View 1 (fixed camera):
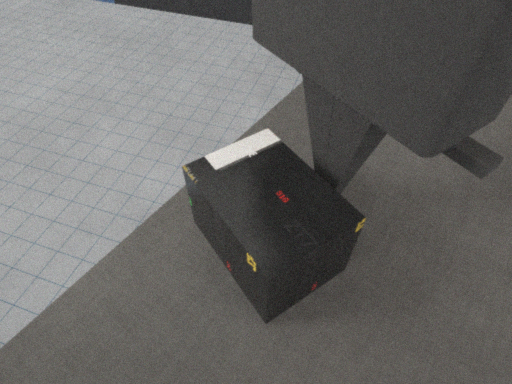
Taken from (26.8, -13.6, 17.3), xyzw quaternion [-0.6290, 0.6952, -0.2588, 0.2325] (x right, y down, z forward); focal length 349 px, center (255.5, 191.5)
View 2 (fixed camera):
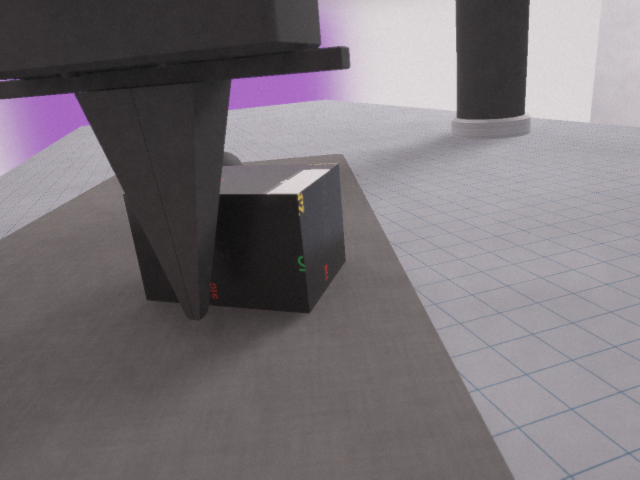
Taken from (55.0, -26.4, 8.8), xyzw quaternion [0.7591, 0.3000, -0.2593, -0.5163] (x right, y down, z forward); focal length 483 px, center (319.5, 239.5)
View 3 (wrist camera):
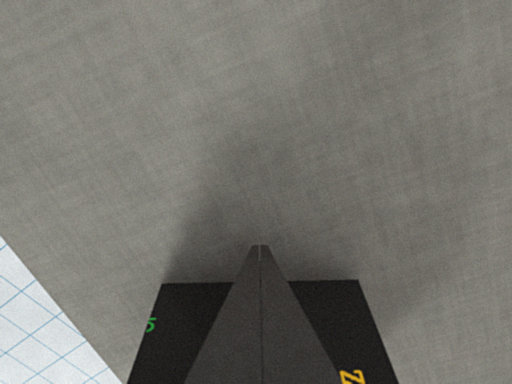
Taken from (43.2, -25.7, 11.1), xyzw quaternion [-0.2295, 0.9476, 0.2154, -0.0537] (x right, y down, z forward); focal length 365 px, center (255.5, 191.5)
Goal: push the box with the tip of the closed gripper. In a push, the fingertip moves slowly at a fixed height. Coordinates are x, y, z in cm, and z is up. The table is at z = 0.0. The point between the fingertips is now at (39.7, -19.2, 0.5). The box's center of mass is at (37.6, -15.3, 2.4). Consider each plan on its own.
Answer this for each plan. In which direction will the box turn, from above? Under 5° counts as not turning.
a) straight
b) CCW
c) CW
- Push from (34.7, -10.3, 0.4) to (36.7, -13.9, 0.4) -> a
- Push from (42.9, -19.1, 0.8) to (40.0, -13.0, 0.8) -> b
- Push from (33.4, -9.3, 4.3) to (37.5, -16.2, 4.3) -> b
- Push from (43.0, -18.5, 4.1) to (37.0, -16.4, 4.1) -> c
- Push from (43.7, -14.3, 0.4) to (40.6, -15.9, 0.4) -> c
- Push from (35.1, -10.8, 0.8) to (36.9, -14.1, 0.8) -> a
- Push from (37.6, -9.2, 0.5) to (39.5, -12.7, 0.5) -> c
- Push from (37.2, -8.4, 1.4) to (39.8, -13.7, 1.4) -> c
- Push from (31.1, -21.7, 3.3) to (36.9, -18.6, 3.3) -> b
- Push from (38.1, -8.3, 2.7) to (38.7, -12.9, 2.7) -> c
